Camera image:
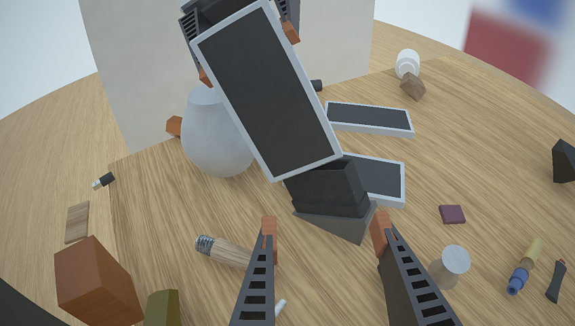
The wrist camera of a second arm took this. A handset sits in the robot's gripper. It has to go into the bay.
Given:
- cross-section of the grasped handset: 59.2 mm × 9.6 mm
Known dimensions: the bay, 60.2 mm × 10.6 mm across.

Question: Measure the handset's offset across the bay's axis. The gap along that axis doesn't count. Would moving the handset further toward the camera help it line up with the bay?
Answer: No
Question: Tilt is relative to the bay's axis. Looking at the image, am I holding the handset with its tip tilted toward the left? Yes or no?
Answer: No
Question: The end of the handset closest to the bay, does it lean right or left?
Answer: It leans right.
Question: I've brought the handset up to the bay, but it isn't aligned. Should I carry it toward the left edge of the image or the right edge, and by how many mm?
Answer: The right edge, 5.1 mm
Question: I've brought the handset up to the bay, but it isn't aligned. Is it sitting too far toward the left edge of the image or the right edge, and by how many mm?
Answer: The left edge, 5.1 mm
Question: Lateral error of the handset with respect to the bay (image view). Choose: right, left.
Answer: Left
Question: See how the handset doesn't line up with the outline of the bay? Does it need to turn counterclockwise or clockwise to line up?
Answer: clockwise
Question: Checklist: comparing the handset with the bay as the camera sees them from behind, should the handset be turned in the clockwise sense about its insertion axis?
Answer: Yes
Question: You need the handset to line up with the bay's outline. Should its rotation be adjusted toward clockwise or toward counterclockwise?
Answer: It should be adjusted toward clockwise.
